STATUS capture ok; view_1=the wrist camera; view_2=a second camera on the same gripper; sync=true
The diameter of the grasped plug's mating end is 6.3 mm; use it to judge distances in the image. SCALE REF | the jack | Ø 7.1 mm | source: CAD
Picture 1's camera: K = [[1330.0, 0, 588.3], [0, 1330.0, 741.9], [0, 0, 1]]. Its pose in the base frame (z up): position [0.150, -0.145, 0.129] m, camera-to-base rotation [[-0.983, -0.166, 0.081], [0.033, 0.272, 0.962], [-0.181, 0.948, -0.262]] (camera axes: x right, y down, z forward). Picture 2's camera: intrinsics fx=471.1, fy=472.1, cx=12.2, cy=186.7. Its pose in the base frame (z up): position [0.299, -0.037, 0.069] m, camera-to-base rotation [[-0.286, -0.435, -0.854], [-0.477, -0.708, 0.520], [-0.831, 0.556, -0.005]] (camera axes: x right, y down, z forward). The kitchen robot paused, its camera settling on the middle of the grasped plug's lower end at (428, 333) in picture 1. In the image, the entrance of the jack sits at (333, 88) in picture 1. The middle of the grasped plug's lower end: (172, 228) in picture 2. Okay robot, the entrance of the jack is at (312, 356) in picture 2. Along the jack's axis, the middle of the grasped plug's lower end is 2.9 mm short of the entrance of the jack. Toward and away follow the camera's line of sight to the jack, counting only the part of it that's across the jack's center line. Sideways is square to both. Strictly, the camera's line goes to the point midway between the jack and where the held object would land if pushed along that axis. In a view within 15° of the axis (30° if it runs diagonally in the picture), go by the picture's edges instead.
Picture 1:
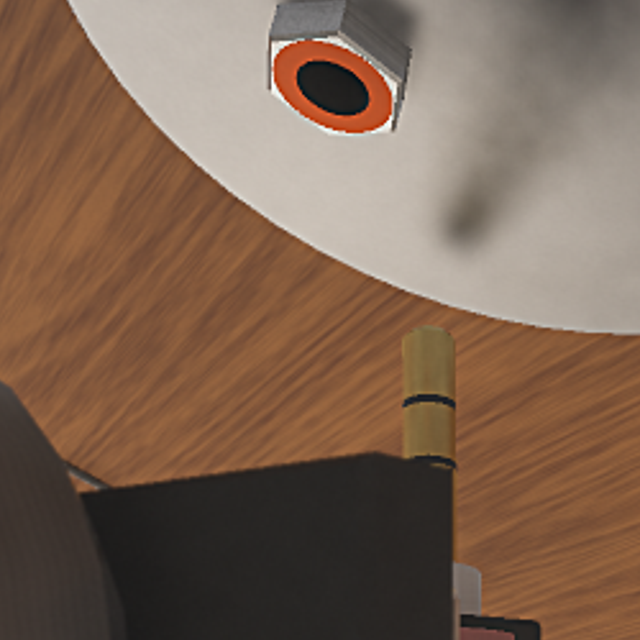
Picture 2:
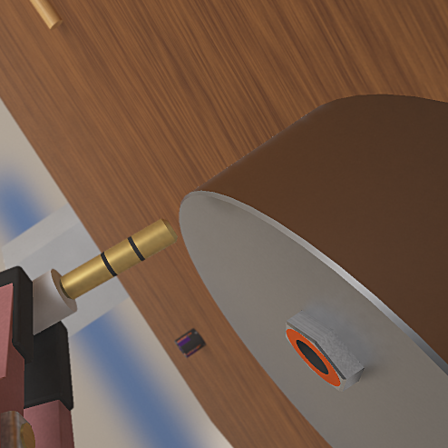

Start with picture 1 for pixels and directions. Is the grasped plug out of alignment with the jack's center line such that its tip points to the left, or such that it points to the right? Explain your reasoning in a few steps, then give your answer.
Tip at (428, 333)
10 mm back along its center line: (429, 412)
If it were straight, that would be at (410, 406)
The difference has a component of 19.6 px to the right
At about 8.5 px/mm, that's 19.6 / 8.5 = 2.3 mm
Its rear end leans asin(2.3 / 10) = 13° that way, so its tip points to the left
Answer: left
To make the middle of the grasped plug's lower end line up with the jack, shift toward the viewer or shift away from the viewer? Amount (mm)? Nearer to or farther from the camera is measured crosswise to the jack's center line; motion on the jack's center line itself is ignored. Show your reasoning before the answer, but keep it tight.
Picture 1: tip at (428, 333), jack at (333, 88)
Picture 2: tip at (172, 228), jack at (312, 356)
Let g be the gap along the axis, d the offset away from picture 1's camera, and s the offset to the right in picture 1
s ≈ 16.1 mm
In picture 1 it looks 21.4 mm out along the axis: 0.79 g + 0.61 d - 0.04 s = 21.4
In picture 2 it looks -36.1 mm across the axis (down is positive): -0.93 d - 0.36 s = -36.1
Solving: g = 2.7 mm, d = 32.6 mm
Answer: 32.6 mm toward
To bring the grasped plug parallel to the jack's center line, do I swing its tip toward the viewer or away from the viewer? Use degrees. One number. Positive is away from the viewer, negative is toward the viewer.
4
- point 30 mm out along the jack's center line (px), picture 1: (255, 361)
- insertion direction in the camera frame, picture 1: [0.18, -0.95, 0.26]
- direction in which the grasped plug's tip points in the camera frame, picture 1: [-0.02, -0.99, 0.14]
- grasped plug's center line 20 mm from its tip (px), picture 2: (98, 270)
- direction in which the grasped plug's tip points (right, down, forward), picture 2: [0.81, -0.53, -0.23]
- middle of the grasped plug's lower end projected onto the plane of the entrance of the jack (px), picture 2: (182, 221)
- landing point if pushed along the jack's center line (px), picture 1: (433, 313)
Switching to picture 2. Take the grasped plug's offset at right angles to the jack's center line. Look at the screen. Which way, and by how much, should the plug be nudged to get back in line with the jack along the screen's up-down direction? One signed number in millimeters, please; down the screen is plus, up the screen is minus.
+35.0 mm
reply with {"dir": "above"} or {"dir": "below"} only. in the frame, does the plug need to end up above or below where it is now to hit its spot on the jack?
{"dir": "below"}
